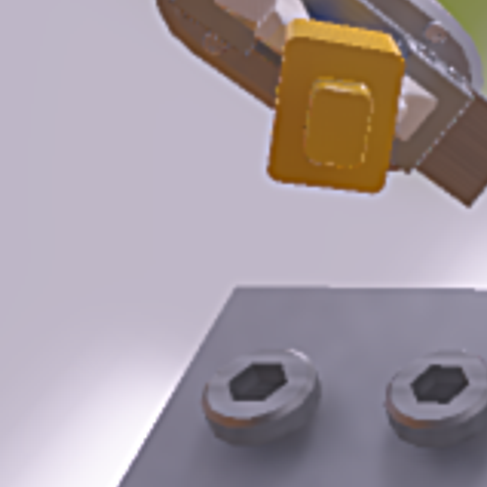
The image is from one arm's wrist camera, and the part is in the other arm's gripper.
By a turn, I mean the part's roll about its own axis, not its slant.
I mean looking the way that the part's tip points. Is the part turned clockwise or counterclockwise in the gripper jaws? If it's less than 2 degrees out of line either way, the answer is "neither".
Clockwise

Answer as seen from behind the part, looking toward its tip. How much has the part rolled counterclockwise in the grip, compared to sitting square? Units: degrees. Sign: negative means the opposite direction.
-30
